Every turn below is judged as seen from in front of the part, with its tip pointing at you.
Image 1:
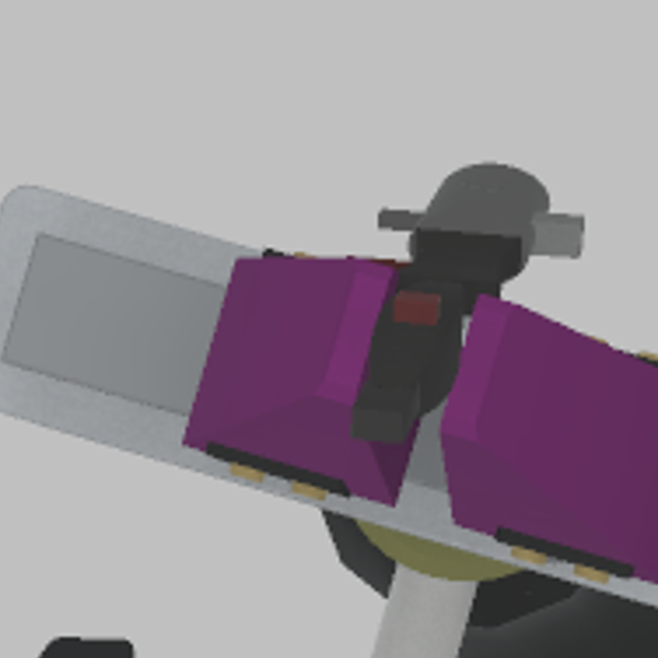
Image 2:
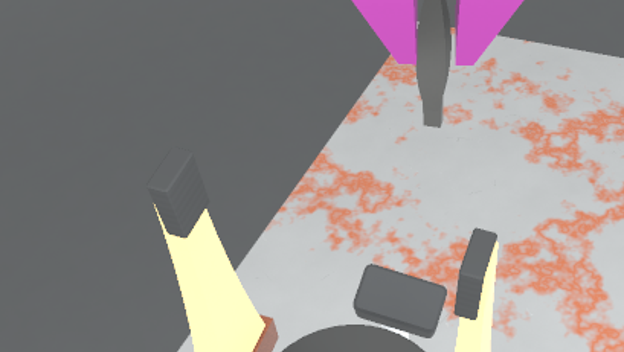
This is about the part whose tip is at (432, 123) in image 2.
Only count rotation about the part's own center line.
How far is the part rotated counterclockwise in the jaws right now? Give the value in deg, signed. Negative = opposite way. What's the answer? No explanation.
11.5
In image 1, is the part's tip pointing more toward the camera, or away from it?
toward
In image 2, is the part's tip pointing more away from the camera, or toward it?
away
